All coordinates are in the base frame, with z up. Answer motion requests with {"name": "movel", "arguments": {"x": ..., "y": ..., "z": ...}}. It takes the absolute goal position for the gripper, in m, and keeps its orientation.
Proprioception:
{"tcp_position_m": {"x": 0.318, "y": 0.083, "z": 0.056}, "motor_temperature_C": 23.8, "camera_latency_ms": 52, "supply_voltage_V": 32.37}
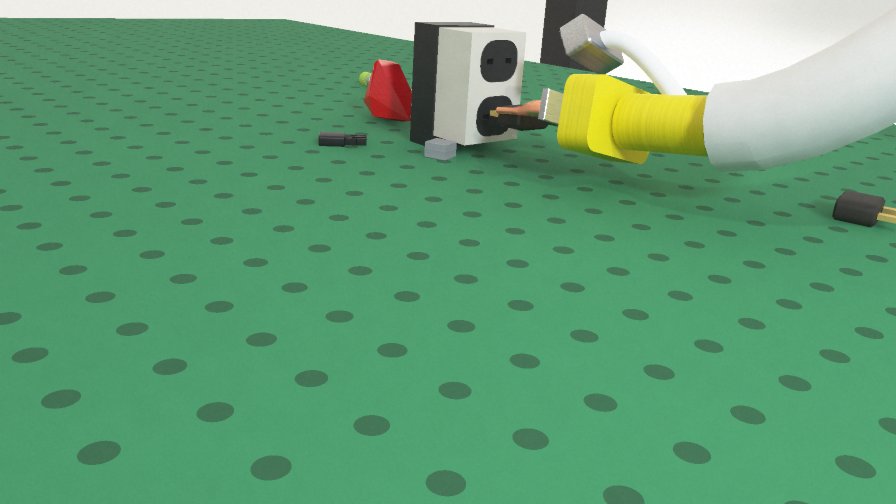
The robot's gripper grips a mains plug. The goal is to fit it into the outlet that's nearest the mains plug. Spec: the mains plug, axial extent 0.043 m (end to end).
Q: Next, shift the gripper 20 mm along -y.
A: {"name": "movel", "arguments": {"x": 0.318, "y": 0.063, "z": 0.056}}
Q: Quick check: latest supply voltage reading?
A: 32.37 V
